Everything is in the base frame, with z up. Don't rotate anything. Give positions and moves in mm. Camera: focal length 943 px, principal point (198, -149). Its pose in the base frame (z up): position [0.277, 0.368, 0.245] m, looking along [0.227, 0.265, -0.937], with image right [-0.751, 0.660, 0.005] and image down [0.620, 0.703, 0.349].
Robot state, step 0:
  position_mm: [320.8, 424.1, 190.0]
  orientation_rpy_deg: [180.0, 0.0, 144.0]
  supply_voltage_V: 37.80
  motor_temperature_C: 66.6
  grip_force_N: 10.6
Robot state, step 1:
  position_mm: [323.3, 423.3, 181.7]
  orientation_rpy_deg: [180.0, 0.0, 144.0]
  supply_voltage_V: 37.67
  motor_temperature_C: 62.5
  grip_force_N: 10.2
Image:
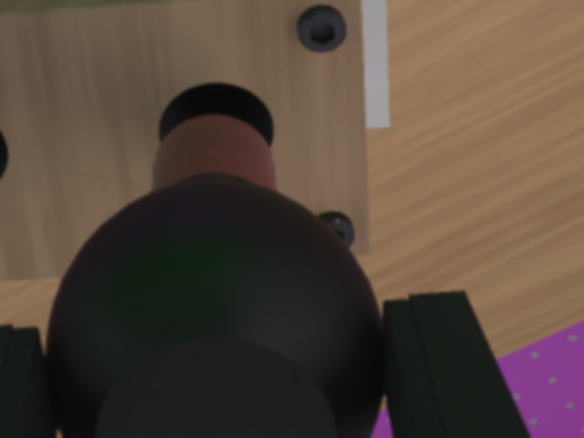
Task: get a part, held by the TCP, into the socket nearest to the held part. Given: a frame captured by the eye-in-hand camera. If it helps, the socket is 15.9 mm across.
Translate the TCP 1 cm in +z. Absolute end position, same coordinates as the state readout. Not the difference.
[323.3, 423.3, 191.7]
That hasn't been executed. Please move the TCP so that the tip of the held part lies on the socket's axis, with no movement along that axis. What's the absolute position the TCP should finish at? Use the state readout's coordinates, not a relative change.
[325.4, 426.6, 181.7]
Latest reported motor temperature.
62.5 C
